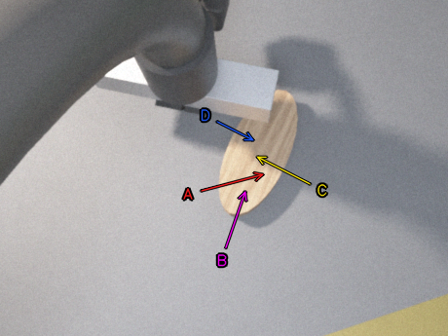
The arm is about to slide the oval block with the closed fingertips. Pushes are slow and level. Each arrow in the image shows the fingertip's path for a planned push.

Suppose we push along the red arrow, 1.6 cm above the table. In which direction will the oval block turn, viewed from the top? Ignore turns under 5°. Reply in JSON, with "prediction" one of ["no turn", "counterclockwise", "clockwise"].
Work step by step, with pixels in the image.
The push goes from [201, 190] to [262, 174].
In the image, it goes mostly right.
The center of mass is at [258, 154].
The push's line passes below the center of mass.
Pushing right, below the center of mass, turns it counterclockwise.
Answer: {"prediction": "counterclockwise"}
